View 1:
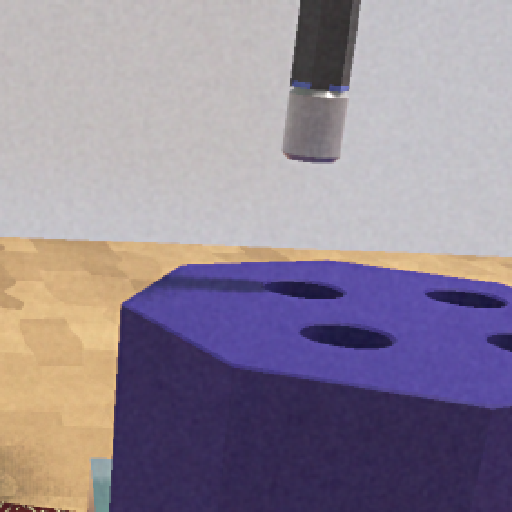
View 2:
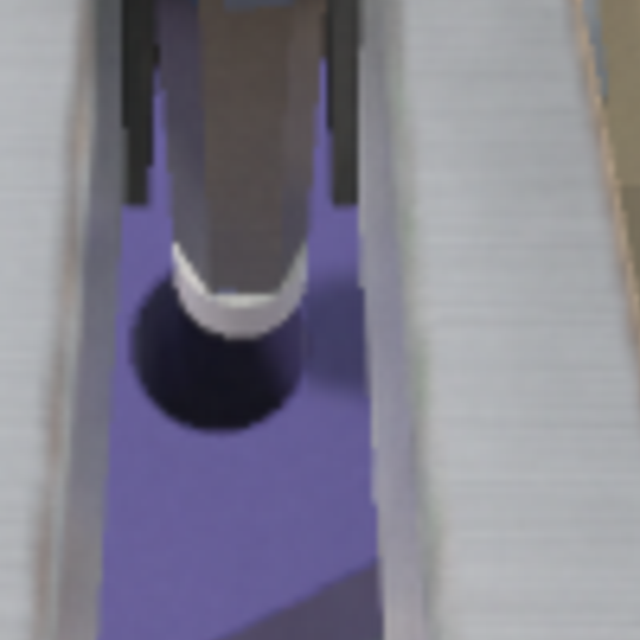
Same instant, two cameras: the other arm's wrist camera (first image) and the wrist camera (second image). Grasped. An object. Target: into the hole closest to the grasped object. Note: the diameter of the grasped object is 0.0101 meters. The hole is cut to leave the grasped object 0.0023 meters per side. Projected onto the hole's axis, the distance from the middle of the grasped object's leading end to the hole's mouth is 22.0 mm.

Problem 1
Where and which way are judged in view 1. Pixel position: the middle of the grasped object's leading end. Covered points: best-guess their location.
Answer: x=310, y=159
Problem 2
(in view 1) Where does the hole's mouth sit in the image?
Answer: x=303, y=288
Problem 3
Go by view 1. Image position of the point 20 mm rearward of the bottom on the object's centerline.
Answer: x=326, y=30
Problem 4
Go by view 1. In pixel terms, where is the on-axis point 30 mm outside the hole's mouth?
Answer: x=326, y=110
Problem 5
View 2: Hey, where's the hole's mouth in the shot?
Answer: x=220, y=343
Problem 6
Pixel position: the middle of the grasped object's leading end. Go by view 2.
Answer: x=240, y=275
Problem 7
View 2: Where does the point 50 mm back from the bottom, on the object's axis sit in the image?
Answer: x=240, y=70
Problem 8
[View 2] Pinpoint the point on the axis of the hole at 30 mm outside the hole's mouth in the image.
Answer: x=217, y=249
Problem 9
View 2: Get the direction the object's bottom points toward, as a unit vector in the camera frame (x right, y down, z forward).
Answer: [0.00, 0.43, 0.90]
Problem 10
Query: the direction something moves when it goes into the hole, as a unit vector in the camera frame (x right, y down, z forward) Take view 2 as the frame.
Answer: [0.00, 0.43, 0.90]
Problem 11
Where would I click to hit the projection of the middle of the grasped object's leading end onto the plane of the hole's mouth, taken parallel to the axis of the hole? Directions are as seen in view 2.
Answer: x=240, y=342
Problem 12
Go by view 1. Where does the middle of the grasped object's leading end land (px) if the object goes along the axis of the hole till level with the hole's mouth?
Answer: x=294, y=288
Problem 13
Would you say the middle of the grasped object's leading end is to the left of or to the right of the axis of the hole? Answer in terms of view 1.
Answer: Left
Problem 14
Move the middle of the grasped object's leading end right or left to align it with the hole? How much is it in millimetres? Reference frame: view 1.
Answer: Right, 1.7 mm
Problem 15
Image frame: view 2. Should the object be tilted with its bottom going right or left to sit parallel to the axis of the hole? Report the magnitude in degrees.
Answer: 0.0 deg
